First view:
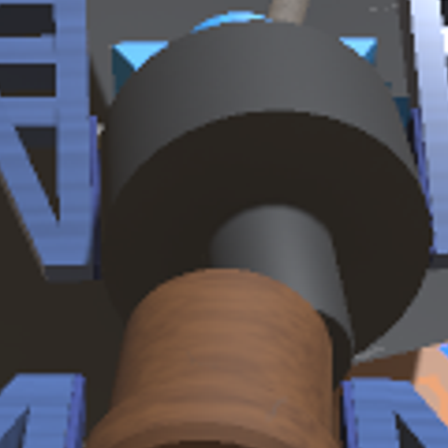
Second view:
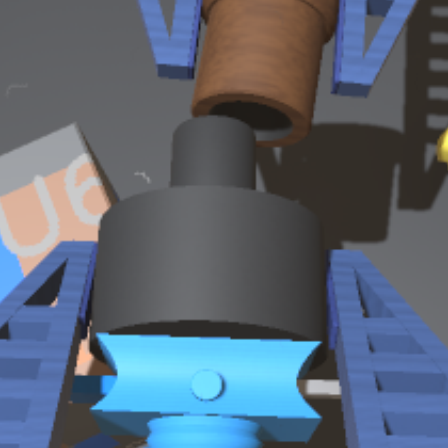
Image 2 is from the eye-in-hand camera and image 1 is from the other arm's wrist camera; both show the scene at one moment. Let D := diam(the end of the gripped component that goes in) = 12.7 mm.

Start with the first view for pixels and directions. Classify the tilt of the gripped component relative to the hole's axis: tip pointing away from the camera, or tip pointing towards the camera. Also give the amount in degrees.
3° away

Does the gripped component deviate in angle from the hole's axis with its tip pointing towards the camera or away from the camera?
away

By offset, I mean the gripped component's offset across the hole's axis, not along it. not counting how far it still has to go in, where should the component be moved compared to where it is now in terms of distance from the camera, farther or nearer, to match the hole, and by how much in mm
nearer, 2 mm
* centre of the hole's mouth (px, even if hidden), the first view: (227, 354)
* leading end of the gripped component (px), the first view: (285, 359)
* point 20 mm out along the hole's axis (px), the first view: (240, 234)
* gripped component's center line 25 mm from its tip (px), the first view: (259, 203)
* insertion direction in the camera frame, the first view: [-0.06, 0.55, -0.83]
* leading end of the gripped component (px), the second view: (214, 135)
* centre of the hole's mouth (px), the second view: (250, 121)
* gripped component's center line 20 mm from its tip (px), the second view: (210, 259)
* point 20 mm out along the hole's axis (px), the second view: (228, 246)
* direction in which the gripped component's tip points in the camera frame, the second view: [0.04, -0.91, 0.42]
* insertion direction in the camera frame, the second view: [0.18, -0.91, 0.37]
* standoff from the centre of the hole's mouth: 0.2 cm
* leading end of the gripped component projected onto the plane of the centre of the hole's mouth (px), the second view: (217, 121)
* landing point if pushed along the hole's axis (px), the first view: (284, 374)

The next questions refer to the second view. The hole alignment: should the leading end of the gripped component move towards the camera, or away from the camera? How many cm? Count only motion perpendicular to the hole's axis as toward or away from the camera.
0.2 cm towards
